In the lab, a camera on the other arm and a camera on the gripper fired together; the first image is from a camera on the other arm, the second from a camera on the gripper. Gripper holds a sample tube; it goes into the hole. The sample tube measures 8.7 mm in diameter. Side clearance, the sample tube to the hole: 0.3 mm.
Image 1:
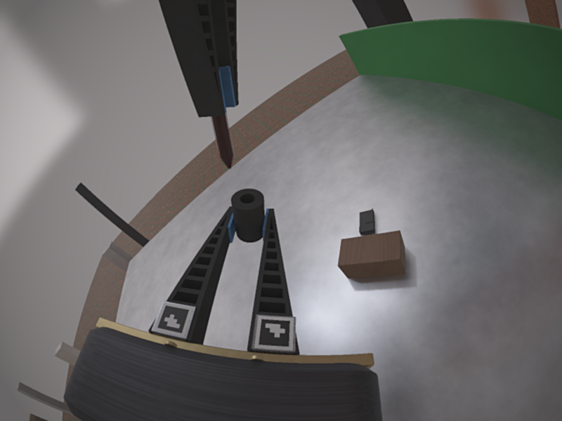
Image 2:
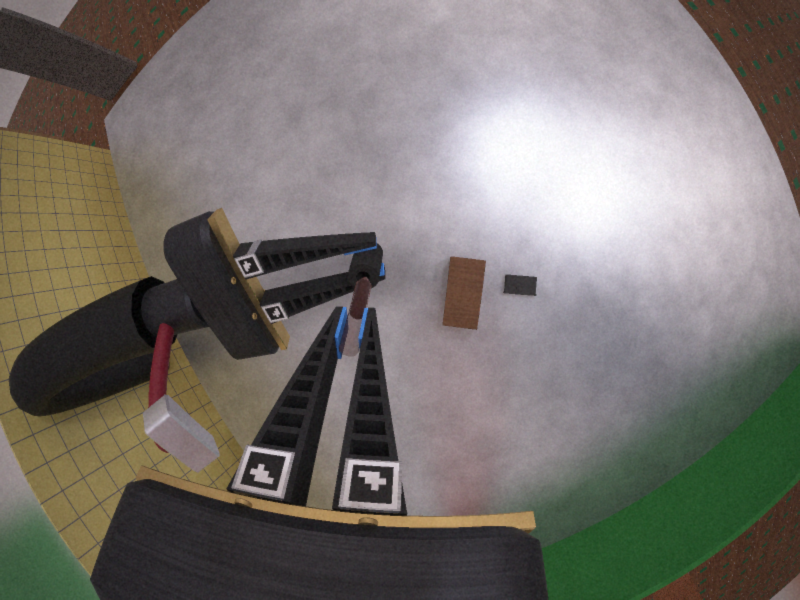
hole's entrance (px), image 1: [247, 198]
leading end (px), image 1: [229, 168]
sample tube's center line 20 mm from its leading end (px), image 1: [223, 137]
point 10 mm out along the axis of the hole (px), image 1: [246, 185]
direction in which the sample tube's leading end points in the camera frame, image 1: [0.07, 0.74, 0.67]
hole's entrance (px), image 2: [363, 277]
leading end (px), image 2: [365, 278]
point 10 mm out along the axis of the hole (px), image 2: [361, 287]
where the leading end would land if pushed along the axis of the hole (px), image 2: [368, 262]
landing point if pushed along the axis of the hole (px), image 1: [232, 191]

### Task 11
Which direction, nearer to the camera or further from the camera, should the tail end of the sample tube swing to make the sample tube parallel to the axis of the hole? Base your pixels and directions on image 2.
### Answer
further

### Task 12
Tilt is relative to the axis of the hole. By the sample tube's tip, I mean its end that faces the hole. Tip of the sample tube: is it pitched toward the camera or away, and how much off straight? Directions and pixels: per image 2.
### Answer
Away, 5°

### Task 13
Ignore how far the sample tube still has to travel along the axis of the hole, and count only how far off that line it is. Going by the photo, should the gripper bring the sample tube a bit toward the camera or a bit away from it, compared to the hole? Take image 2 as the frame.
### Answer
A bit away from the camera, 12.4 mm.

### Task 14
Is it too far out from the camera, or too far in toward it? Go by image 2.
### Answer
Too far in toward the camera, 12.4 mm.

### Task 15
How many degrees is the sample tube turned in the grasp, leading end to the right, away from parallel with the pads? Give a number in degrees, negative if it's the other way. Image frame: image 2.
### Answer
0

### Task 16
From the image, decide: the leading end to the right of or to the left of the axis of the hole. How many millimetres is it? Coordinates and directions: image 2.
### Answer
1.4 mm right

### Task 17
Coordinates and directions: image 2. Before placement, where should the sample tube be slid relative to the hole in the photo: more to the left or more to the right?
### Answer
It should be slid more to the left.

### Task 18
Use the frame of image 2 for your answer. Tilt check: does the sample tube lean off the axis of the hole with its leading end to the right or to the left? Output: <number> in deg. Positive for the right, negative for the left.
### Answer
+1

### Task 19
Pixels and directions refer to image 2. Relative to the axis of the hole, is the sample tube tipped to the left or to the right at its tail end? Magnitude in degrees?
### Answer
1° left

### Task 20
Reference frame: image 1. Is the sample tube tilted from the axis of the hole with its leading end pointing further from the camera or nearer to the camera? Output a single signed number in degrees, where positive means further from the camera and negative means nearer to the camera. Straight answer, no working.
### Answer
-3

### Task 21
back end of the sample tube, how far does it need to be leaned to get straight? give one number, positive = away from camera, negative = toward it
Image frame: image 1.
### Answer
-3°
